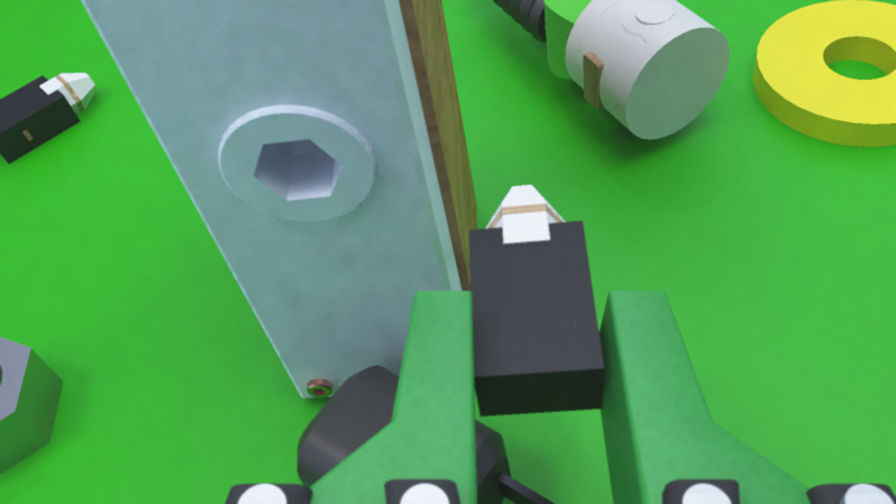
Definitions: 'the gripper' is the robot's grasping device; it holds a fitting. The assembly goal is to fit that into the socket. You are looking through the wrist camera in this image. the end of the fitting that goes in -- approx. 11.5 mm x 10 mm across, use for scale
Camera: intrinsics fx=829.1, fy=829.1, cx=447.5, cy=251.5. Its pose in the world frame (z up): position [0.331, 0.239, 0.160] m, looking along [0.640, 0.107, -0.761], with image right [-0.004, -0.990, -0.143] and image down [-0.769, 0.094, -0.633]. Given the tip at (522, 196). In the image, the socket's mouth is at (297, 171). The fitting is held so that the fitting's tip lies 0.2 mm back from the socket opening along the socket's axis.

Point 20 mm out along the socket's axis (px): (279, 285)
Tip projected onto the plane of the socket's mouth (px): (522, 196)
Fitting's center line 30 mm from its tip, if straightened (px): (538, 377)
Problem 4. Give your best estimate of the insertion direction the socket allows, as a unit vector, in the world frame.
[1.00, 0.00, 0.00]
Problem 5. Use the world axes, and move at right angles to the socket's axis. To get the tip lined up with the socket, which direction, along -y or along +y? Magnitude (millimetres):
+y, 31 mm
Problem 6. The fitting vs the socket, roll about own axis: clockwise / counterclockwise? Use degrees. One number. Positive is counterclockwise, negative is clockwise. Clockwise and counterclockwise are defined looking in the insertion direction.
-1.2
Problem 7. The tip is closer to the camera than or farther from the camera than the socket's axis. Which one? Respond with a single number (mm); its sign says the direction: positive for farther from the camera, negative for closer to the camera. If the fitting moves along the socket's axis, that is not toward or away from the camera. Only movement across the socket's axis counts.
3
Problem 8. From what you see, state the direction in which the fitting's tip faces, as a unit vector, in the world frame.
[1.00, 0.00, 0.00]
